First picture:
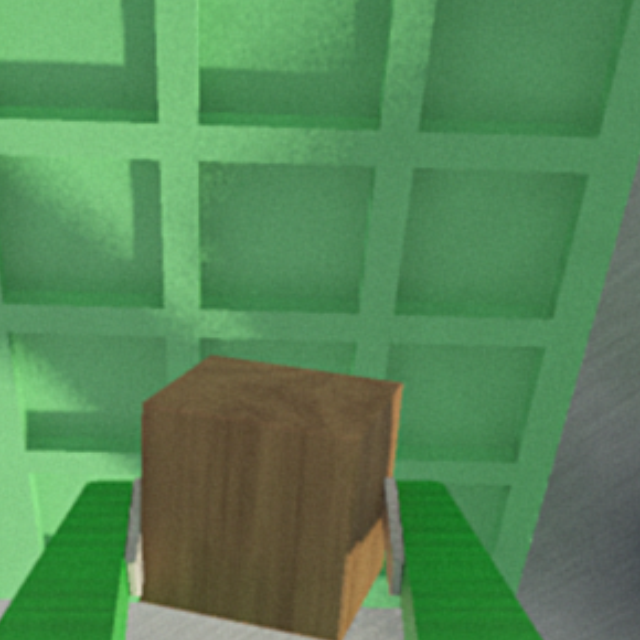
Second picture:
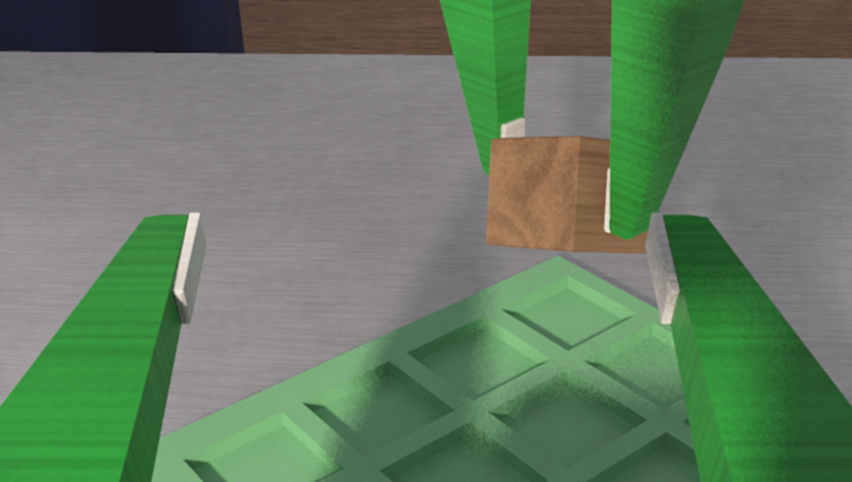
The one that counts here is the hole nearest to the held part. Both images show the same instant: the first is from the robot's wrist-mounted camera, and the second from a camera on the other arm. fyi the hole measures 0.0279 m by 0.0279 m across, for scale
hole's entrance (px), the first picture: (283, 241)
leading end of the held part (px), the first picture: (298, 460)
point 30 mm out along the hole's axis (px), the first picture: (285, 351)
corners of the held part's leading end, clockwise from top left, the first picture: (212, 354), (403, 381), (383, 564), (204, 531)
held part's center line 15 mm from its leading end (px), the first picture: (265, 499)
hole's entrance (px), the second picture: (567, 415)
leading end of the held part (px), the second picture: (568, 249)
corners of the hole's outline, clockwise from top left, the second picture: (488, 411), (567, 369), (647, 420), (566, 469)
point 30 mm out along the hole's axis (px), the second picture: (571, 315)
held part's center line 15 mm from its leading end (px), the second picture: (572, 182)
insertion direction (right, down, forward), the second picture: [0.03, 0.87, 0.49]
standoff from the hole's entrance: 50 mm
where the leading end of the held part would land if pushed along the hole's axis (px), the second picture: (561, 425)
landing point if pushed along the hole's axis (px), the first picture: (292, 260)
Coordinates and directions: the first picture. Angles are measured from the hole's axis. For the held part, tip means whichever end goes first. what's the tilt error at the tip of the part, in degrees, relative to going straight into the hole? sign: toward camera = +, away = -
-22.9°
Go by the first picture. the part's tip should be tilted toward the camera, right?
yes
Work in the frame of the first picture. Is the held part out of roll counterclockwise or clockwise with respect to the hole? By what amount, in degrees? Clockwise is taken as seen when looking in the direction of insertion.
1.9° counterclockwise
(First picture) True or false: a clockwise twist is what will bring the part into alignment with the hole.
True
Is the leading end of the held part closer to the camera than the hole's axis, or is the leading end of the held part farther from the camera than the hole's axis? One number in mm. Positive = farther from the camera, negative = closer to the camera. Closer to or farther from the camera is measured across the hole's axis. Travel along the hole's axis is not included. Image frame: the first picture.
4
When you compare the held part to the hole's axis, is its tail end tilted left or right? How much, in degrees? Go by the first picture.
17.0° left
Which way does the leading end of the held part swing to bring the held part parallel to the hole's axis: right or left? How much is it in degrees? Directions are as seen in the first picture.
17.0° left
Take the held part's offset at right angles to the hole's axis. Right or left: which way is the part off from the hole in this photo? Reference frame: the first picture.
It's off to the right.
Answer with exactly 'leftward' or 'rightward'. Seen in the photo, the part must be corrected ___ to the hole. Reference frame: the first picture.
leftward
